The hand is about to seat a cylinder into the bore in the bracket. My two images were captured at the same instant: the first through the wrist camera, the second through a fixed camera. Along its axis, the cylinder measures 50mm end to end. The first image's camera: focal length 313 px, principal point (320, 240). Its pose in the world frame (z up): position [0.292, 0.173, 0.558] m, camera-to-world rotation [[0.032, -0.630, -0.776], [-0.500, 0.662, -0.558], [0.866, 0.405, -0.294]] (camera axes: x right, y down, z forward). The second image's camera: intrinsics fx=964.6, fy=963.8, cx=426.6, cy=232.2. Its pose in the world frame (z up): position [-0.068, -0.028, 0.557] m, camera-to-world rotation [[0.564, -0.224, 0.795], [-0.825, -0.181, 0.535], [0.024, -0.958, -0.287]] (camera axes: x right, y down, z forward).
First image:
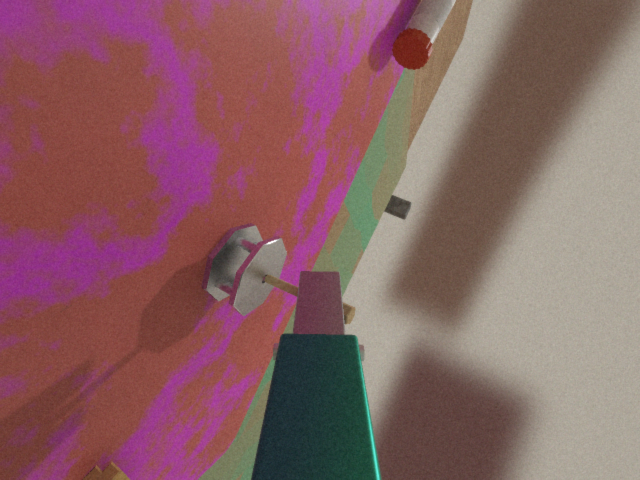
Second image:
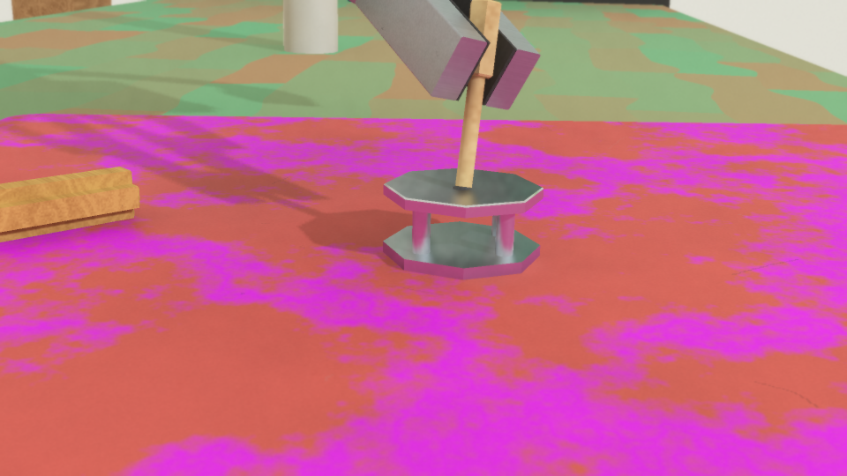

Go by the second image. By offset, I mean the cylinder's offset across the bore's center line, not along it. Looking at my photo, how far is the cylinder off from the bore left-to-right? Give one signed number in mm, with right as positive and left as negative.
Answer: +0.7 mm

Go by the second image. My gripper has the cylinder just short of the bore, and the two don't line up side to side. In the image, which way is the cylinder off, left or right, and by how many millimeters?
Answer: Right, 0.7 mm

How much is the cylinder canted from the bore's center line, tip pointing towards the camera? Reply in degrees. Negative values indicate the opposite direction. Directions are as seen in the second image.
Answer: 13

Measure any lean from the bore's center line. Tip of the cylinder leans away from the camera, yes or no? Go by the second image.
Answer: No

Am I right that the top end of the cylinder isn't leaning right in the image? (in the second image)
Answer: No

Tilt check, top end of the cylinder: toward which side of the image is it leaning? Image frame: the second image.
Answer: Right

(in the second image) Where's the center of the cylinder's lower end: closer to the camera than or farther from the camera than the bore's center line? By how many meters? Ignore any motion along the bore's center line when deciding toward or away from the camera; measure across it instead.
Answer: closer, 0.0011 m
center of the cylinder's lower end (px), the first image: (267, 278)
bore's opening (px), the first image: (265, 278)
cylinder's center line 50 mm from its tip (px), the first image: (350, 315)
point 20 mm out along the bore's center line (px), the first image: (297, 296)
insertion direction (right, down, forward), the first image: [-0.87, -0.41, 0.29]
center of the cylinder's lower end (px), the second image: (463, 186)
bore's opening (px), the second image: (460, 187)
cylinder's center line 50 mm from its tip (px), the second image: (486, 3)
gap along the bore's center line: 0.0007 m
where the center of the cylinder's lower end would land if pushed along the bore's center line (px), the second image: (463, 189)
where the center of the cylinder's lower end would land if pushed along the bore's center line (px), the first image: (266, 277)
